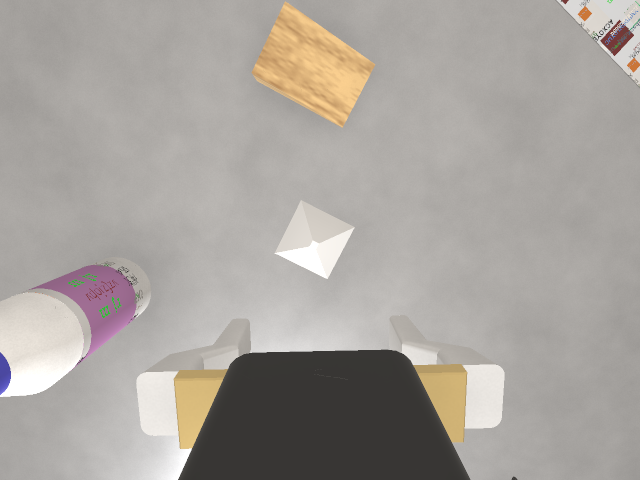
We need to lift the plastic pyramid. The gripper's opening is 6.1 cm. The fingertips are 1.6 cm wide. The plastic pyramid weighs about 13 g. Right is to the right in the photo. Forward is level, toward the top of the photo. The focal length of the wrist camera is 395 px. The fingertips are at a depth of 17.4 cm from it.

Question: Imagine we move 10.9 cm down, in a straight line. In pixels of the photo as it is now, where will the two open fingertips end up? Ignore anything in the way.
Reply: (275, 273) and (361, 271)

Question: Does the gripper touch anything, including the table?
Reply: No.

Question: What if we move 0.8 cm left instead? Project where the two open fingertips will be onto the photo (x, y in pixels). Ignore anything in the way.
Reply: (231, 335) and (369, 332)

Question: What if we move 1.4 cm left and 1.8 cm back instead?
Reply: (220, 373) and (356, 369)
